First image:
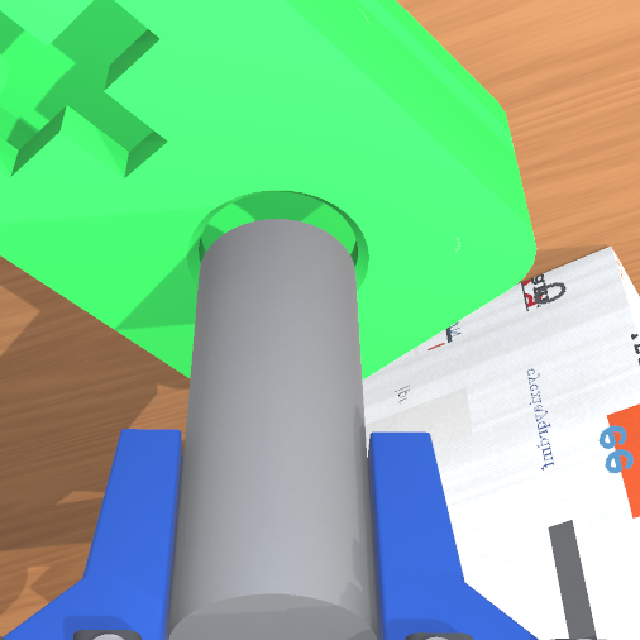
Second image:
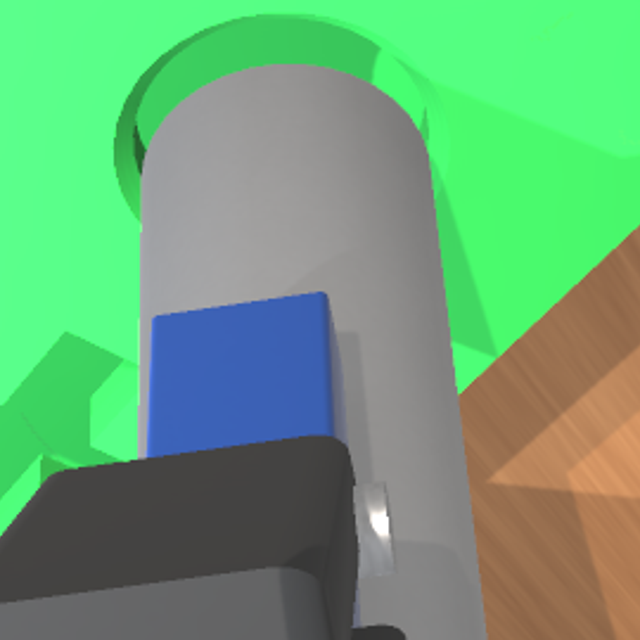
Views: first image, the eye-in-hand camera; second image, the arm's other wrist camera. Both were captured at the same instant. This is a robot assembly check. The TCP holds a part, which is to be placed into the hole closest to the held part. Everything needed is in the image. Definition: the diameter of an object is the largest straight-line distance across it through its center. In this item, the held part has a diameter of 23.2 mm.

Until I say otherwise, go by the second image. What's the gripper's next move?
It's lined up and straight, so push it straight in.
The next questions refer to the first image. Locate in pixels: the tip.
(277, 278)
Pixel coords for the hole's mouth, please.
(278, 261)
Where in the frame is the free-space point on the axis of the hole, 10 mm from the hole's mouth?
(277, 308)
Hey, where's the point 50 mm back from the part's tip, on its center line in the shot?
(274, 574)
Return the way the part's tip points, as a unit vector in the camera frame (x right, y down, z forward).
[0.00, -0.70, 0.72]
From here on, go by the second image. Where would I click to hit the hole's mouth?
(281, 156)
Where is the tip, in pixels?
(286, 185)
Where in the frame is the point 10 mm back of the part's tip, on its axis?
(290, 268)
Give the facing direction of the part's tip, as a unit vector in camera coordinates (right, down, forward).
[-0.03, -0.78, 0.63]
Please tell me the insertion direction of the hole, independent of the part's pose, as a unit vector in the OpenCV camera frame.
[-0.03, -0.78, 0.62]
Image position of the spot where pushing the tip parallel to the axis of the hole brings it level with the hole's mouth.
(284, 156)
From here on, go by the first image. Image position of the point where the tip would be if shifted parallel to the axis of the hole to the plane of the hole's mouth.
(277, 262)
